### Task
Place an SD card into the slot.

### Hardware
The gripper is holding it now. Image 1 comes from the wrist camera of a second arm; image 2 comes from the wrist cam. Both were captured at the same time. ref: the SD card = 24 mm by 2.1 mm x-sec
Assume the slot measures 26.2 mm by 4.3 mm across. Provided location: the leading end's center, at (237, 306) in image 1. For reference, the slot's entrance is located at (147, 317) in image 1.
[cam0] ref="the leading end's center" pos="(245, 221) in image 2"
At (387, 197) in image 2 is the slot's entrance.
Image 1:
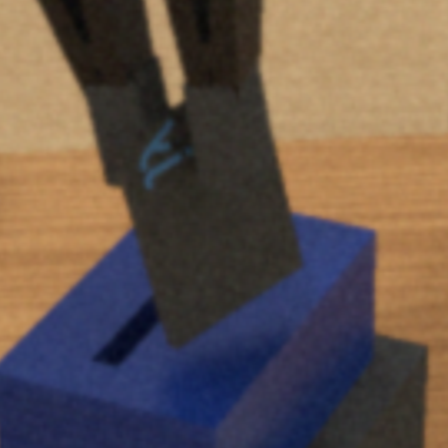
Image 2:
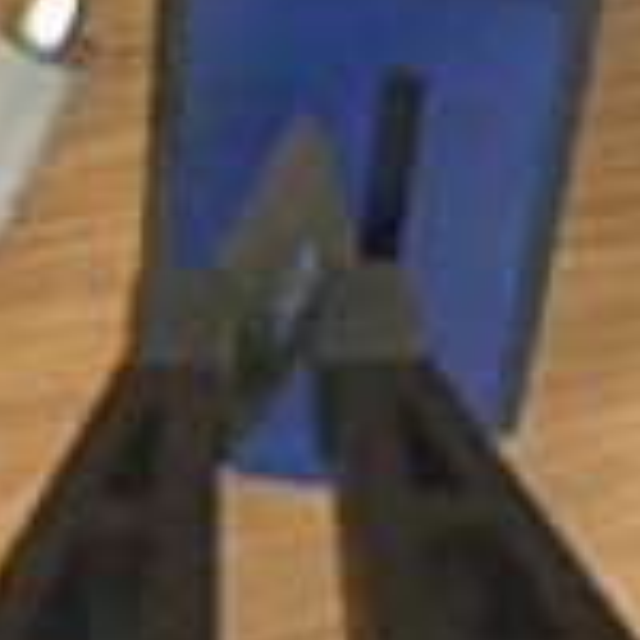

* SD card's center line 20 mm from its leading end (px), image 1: (204, 183)
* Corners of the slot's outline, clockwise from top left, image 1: (175, 270), (201, 276), (118, 367), (90, 360)
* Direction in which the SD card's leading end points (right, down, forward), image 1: [0.18, 0.75, 0.64]
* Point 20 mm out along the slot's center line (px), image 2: (375, 306)
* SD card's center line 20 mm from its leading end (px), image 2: (257, 316)
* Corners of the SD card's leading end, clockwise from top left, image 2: (299, 110), (319, 120), (193, 325), (175, 316)
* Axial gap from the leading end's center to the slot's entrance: 4 mm
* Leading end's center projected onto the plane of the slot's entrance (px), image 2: (250, 203)
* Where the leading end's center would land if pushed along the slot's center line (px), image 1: (237, 328)

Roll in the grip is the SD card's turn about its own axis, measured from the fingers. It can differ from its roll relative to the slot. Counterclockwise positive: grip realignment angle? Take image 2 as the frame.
+30°

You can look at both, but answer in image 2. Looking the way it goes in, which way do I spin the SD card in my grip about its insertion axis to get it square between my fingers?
Counterclockwise

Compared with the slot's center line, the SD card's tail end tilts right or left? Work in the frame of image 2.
Right

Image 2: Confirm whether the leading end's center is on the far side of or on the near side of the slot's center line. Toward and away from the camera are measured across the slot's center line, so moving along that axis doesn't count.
Far side

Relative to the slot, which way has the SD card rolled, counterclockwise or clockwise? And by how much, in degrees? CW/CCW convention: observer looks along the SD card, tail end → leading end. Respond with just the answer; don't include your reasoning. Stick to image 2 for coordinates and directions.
24° clockwise

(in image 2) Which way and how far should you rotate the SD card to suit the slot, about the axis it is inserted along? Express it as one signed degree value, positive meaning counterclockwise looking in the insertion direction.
+24°

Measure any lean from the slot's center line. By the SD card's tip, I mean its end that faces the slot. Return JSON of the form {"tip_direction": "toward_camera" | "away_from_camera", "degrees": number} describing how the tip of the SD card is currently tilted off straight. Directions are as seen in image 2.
{"tip_direction": "away_from_camera", "degrees": 6}

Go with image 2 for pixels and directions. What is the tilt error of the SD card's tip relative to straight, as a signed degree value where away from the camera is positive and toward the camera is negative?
+6°
